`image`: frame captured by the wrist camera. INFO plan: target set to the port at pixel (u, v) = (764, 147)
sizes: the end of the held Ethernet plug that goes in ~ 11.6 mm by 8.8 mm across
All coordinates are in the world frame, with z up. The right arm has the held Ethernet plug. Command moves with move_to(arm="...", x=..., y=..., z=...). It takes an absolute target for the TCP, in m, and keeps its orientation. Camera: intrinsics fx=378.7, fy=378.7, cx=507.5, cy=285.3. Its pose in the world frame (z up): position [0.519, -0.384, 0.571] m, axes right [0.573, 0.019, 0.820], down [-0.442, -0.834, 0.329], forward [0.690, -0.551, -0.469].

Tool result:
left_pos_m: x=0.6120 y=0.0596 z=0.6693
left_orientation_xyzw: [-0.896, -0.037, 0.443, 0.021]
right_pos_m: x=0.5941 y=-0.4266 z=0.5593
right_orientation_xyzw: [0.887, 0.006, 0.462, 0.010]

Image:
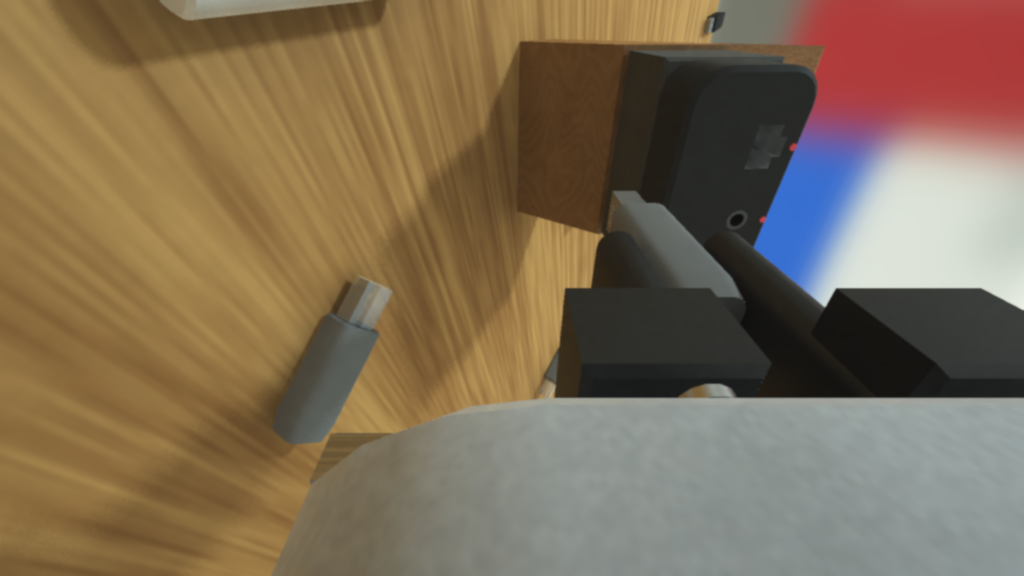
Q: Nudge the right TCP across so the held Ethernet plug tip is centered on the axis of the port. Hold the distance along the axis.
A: move_to(arm="right", x=0.6198, y=-0.4106, z=0.5918)
